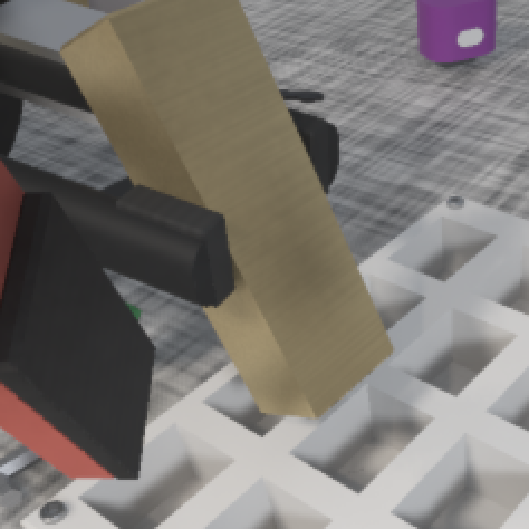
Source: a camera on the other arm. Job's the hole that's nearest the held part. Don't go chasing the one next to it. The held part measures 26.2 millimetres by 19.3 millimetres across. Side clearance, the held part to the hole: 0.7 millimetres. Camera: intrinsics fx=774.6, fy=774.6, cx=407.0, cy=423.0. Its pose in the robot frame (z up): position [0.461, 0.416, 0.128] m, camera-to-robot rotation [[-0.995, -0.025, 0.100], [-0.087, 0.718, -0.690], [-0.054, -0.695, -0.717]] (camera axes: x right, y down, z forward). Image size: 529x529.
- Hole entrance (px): x=363, y=435
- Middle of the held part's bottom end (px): x=329, y=384
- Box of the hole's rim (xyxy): [288, 383, 435, 494]
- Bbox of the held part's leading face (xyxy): [266, 354, 391, 419]
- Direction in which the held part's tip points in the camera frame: [0.37, 0.81, 0.45]
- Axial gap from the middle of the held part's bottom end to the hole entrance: 12.0 mm
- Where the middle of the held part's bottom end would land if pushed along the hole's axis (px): x=335, y=421
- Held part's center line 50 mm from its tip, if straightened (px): x=293, y=175
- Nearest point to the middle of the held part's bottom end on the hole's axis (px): x=357, y=397

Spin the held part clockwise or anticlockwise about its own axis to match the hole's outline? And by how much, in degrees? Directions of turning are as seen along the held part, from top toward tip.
Clockwise, 1°

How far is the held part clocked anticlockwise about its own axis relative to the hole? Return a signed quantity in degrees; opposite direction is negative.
1

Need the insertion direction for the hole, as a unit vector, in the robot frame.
[0.00, 0.00, -1.00]

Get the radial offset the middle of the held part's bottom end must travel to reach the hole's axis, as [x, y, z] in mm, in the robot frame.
[-6.9, 4.1, 0.0]

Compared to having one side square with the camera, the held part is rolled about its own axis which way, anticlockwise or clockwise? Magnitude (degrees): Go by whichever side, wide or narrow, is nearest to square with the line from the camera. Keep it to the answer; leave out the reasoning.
Anticlockwise, 34°

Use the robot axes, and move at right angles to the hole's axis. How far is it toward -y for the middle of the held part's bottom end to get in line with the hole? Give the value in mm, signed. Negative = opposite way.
-4.1

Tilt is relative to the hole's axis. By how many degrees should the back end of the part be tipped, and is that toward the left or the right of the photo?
16°, toward the right.

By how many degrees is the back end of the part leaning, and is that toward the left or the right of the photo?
16°, toward the left.

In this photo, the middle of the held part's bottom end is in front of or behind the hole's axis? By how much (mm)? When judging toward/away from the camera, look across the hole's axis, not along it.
Behind, 5.7 mm

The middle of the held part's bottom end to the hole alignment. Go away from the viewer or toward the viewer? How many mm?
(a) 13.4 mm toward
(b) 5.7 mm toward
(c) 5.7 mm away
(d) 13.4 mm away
b

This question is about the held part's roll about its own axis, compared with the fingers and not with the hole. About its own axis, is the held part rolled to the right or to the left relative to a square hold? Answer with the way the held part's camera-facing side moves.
Left

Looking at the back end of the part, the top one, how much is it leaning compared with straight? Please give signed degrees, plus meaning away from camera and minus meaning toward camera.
+19°

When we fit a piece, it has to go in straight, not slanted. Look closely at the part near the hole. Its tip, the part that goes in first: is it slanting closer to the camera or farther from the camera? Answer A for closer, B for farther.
A
